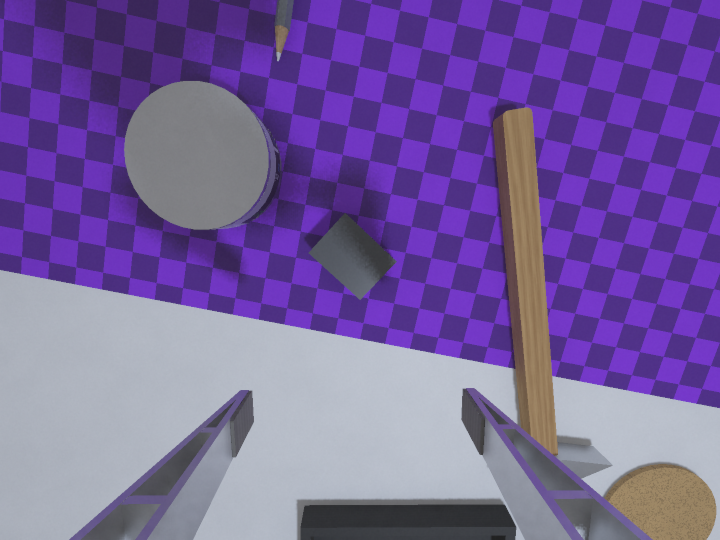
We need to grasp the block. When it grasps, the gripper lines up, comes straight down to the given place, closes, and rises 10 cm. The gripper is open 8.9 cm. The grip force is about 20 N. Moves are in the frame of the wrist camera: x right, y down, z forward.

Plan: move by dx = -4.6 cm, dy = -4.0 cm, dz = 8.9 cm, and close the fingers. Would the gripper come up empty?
Yes

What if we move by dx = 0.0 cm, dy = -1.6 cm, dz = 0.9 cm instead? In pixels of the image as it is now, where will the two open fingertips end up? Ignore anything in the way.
(259, 362) and (455, 361)
